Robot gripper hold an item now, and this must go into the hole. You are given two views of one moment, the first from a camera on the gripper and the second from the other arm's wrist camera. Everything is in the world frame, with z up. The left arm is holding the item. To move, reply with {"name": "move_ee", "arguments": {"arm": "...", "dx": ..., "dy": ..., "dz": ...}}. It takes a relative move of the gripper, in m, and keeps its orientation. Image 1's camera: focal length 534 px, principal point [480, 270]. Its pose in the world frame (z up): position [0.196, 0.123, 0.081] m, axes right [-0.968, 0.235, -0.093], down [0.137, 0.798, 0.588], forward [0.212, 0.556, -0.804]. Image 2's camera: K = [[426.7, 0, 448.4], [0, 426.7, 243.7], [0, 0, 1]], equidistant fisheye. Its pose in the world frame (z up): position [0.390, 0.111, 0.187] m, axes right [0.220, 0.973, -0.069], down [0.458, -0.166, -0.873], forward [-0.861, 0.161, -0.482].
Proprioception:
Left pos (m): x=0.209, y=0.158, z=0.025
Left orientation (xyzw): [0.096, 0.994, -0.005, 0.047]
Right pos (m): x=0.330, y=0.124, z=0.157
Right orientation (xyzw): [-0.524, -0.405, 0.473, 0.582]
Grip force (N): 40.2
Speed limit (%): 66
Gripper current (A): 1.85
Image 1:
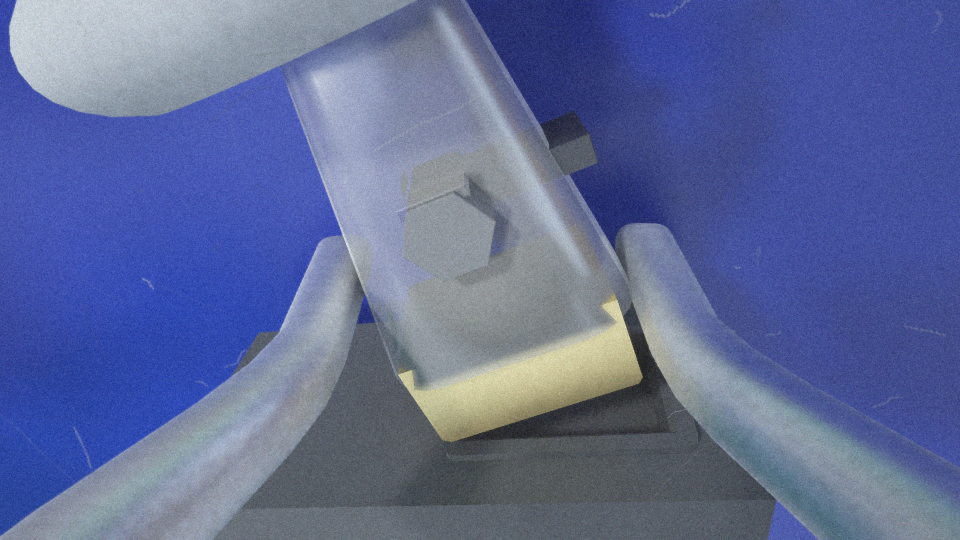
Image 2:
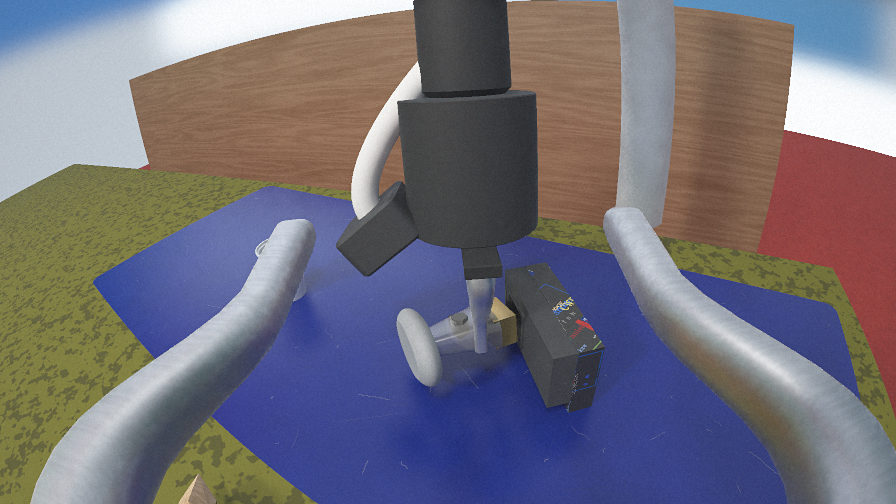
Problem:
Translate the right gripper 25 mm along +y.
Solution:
{"name": "move_ee", "arguments": {"arm": "right", "dx": 0.000, "dy": 0.025, "dz": 0.000}}

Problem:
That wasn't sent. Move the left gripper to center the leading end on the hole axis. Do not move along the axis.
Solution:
{"name": "move_ee", "arguments": {"arm": "left", "dx": -0.004, "dy": 0.000, "dz": -0.002}}
